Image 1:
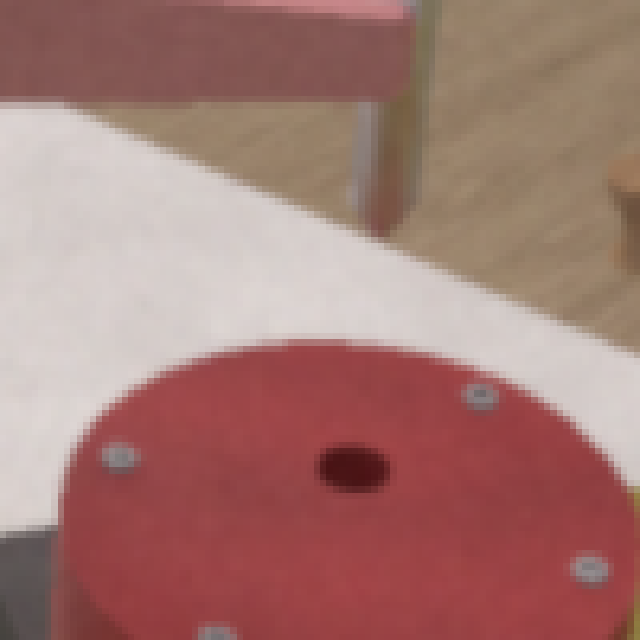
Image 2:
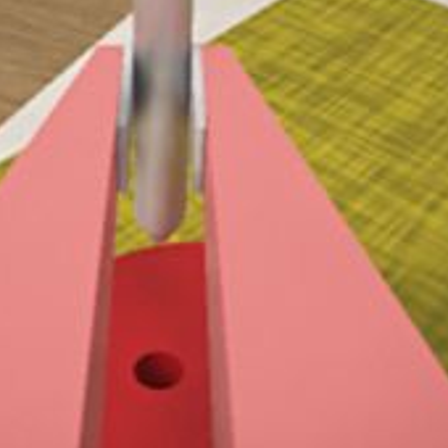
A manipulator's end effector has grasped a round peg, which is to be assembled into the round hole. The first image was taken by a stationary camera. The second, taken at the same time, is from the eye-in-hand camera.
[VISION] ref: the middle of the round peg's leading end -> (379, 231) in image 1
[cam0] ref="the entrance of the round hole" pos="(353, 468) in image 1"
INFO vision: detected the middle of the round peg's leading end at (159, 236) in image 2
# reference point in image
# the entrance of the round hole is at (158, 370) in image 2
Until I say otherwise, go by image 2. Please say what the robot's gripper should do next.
It's lined up and straight, so push it straight in.

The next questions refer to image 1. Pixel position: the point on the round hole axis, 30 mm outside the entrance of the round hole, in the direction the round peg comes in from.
(372, 314)

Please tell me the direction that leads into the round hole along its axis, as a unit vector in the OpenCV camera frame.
[-0.09, 0.73, 0.68]

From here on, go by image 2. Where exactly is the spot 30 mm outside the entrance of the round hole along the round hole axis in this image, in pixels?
(161, 285)

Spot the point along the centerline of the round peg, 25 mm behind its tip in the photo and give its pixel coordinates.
(161, 136)

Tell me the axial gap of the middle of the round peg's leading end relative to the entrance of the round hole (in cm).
4.5

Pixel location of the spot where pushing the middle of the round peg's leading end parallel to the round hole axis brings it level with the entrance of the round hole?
(156, 371)

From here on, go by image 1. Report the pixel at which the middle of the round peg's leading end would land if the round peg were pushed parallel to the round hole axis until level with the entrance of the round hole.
(351, 466)
